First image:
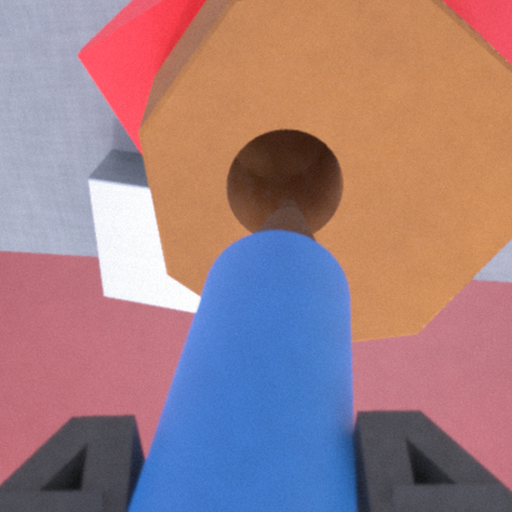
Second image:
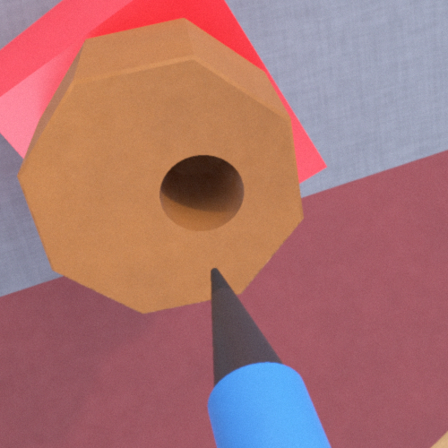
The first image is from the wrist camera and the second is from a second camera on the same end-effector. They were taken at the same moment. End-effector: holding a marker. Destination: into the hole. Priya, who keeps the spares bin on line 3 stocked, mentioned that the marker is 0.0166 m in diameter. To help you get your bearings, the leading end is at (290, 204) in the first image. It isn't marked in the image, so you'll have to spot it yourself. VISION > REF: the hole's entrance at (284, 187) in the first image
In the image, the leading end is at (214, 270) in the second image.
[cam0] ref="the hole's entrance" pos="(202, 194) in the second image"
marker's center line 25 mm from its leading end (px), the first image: (281, 265)
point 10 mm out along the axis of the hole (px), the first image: (287, 209)
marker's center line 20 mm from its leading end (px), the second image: (235, 334)
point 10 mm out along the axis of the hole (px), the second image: (205, 213)
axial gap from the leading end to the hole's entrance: 2.42 cm
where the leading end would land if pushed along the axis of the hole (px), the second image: (205, 216)
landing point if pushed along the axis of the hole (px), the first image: (283, 152)
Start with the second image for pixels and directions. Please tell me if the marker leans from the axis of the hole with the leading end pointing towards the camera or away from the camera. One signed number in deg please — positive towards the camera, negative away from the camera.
5
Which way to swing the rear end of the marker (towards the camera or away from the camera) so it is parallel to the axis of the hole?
towards
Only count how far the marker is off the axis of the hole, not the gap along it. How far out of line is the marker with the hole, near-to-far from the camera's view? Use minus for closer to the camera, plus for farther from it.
+6.2 mm
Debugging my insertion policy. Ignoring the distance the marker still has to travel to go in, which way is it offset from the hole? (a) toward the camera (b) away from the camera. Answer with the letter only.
b
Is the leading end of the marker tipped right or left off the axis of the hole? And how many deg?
5° left
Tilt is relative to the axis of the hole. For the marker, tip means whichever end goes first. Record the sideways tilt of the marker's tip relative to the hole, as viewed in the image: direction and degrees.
Left, 5°
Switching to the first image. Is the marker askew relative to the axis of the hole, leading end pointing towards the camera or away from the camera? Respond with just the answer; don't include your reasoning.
away
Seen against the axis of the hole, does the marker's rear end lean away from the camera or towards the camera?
towards
